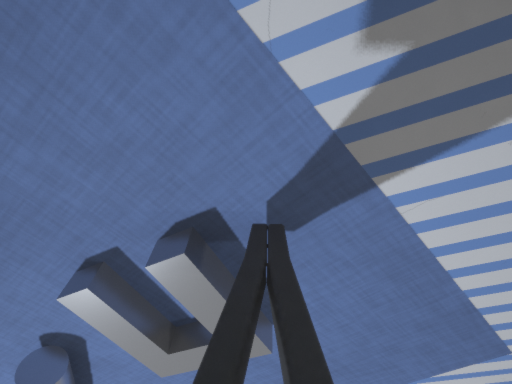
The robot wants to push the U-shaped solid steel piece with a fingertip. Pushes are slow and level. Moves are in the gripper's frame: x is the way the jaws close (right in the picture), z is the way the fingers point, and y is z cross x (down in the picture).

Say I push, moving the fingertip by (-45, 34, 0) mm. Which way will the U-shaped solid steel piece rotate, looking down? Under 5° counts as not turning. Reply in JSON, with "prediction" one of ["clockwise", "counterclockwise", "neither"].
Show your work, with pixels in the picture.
The push goes from (267, 239) to (186, 280).
In the picture, it goes mostly left.
The center of mass is at (180, 318).
The push's line passes above the center of mass.
Pushing left, above the center of mass, turns it counterclockwise.
Answer: {"prediction": "counterclockwise"}

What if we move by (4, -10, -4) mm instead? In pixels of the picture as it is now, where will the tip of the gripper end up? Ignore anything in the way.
(276, 229)

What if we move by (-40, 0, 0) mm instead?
(187, 236)

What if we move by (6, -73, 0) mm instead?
(288, 92)

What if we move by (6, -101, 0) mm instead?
(293, 0)

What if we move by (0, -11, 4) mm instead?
(268, 217)

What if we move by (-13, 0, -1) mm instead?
(242, 238)

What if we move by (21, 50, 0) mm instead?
(301, 303)
